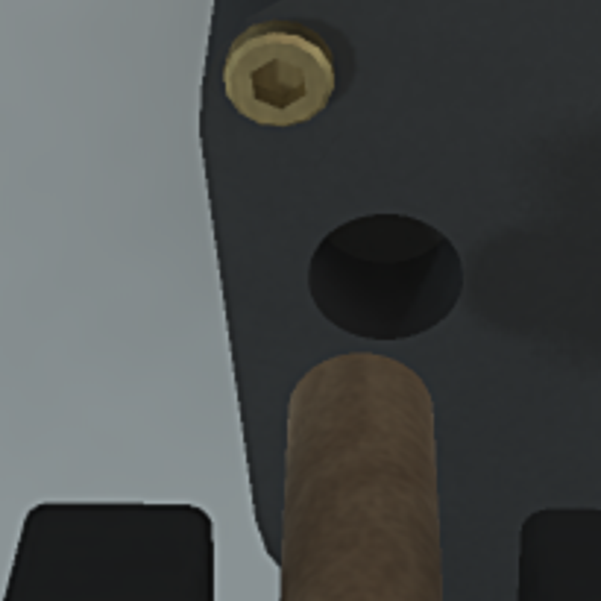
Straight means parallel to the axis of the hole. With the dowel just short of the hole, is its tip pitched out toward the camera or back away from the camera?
Back away from the camera

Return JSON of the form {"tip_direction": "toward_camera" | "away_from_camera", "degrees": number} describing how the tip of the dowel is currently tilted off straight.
{"tip_direction": "away_from_camera", "degrees": 3}

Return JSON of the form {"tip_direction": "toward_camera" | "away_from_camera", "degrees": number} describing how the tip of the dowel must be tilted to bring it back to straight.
{"tip_direction": "toward_camera", "degrees": 3}

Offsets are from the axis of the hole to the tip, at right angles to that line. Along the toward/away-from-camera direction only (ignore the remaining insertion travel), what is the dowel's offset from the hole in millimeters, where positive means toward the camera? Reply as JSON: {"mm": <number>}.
{"mm": -1.2}

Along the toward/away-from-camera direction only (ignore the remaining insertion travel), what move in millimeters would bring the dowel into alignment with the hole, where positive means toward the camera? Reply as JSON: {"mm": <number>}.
{"mm": 1.2}

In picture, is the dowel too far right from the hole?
No

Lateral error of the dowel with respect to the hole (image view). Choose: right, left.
Left

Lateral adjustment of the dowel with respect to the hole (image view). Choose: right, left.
Right
